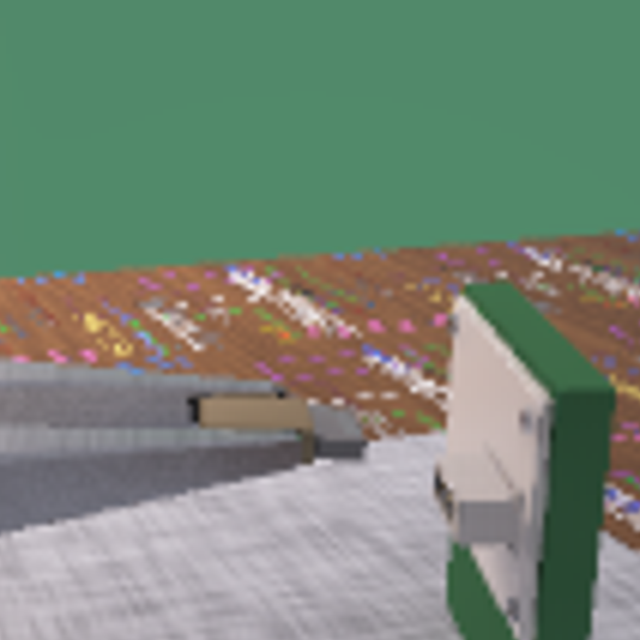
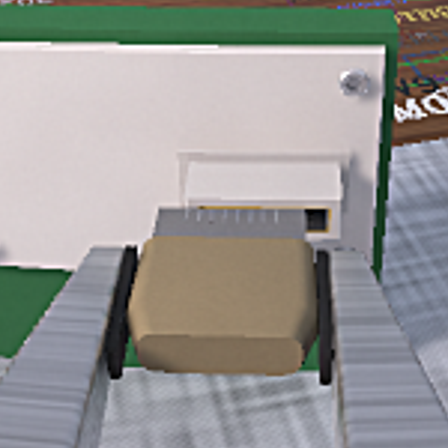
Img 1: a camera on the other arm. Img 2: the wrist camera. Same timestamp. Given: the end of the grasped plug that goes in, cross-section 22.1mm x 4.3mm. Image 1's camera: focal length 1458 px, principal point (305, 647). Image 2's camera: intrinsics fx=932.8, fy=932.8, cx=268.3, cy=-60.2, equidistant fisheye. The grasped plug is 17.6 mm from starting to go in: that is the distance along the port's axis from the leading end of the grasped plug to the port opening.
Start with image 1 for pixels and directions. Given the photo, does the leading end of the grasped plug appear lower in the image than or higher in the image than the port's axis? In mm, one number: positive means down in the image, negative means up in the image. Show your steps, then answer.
Leading end at (359, 433), port at (445, 498)
Gap along the axis ≈ 17.6 mm
Pushed straight in, it lands at (444, 431)
Its miss has a component of 67.2 px up in the image
Scale that way ≈ 4.93 px/mm
Offset = 67.2 / 4.93 = 13.6 mm
Answer: -13.6
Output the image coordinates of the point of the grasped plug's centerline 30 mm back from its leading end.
(210, 427)
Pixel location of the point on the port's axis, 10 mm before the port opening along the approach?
(397, 500)
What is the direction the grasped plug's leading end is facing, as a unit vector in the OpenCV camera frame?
[0.99, 0.02, 0.12]
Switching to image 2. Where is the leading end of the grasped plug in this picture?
(232, 219)
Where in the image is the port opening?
(263, 220)
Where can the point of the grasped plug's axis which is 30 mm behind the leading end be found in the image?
(220, 346)
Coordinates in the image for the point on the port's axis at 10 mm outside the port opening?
(262, 255)
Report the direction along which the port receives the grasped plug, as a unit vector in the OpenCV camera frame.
[0.01, -0.33, 0.94]
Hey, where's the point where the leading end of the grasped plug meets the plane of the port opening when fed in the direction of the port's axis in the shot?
(236, 158)
